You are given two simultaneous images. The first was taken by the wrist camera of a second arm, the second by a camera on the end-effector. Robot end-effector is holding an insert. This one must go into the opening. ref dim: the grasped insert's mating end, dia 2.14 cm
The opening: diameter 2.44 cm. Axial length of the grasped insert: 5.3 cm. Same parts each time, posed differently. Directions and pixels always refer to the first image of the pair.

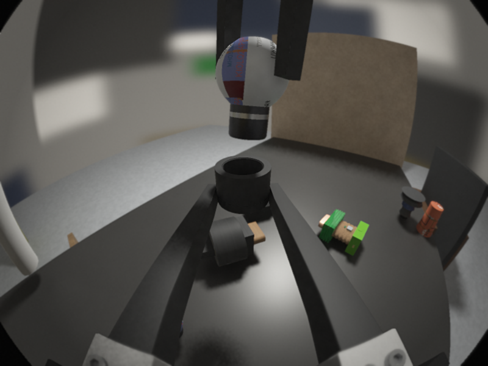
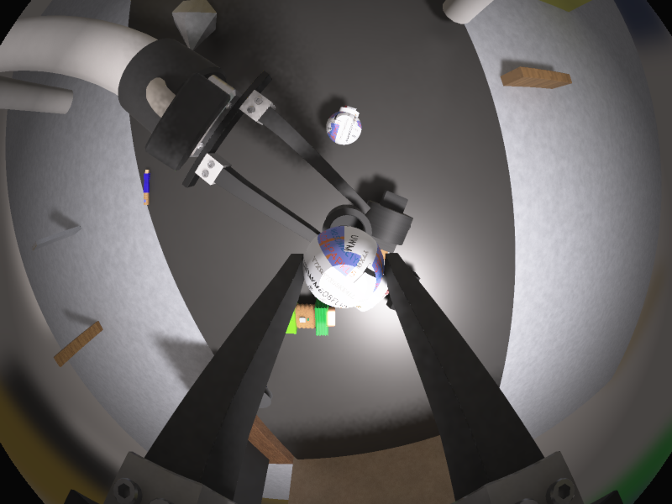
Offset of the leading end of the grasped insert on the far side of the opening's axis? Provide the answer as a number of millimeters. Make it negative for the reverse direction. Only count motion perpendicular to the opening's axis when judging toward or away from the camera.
-0.9

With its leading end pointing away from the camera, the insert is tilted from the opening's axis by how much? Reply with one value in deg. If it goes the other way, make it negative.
-3.4

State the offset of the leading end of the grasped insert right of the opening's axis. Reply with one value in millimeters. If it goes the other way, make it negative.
2.7

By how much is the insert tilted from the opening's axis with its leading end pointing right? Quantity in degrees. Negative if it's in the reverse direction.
-4.5

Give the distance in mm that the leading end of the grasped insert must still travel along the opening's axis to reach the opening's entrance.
18.3 mm

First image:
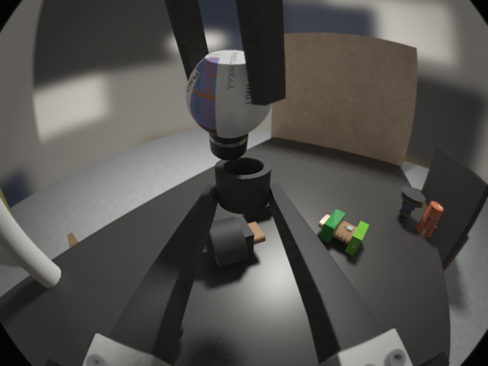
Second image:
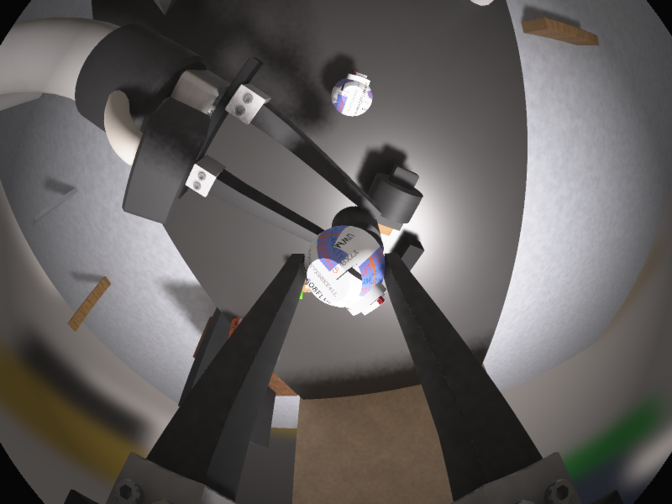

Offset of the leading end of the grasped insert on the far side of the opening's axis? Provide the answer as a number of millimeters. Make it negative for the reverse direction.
1.1

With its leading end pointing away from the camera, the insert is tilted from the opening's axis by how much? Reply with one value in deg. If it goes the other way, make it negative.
27.9

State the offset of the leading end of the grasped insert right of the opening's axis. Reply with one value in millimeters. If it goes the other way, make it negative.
-8.2

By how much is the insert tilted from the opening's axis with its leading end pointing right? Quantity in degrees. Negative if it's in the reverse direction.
-2.9

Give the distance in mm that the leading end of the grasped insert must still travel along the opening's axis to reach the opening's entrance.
11.3 mm

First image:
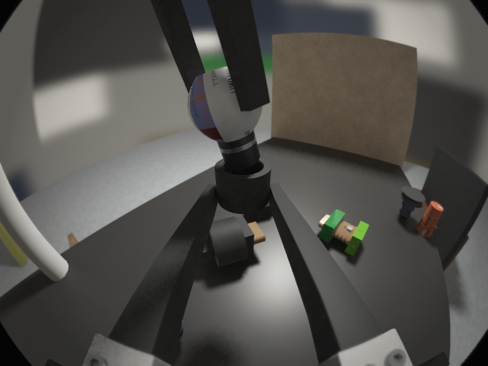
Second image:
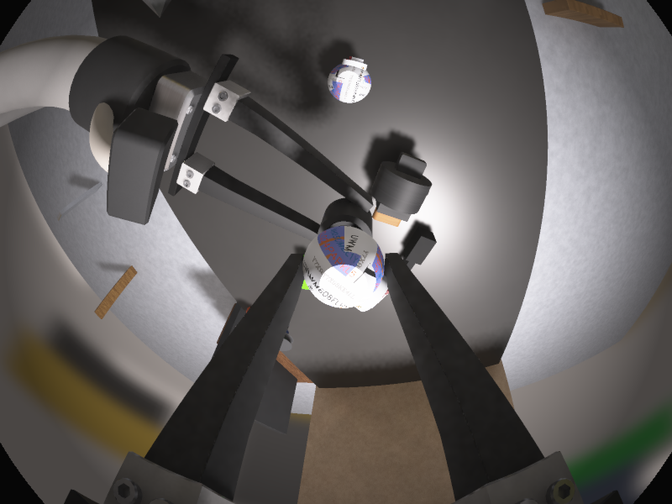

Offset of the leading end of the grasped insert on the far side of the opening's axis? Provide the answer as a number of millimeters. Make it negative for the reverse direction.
-0.4

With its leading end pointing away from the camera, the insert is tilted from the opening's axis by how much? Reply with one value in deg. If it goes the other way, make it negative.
5.1

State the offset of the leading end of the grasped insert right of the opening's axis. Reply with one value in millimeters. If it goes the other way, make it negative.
0.1

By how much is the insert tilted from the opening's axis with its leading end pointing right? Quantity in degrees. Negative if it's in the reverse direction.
15.2

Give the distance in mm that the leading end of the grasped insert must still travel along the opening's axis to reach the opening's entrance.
3.3 mm

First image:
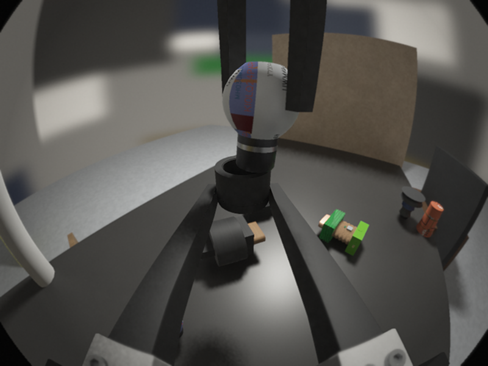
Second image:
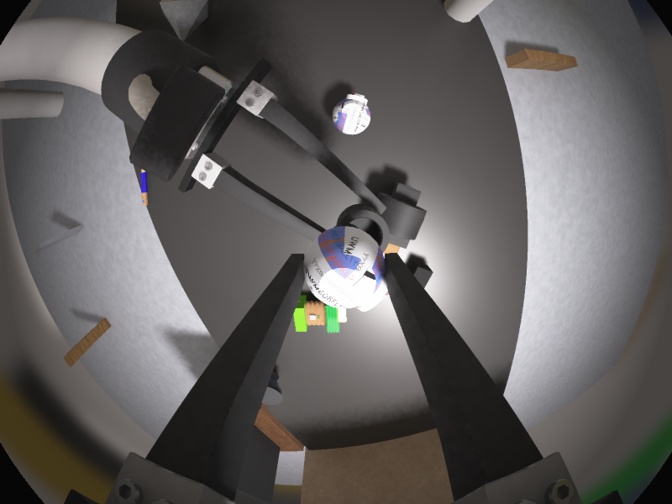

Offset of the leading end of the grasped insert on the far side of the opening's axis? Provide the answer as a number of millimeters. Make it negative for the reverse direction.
-7.9

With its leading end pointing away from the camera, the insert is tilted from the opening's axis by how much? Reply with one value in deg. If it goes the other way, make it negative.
-2.0

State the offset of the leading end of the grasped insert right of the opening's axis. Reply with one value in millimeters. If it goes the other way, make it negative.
7.0

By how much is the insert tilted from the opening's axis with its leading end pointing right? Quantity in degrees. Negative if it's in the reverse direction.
-4.7

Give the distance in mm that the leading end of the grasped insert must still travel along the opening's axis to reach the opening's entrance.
3.8 mm
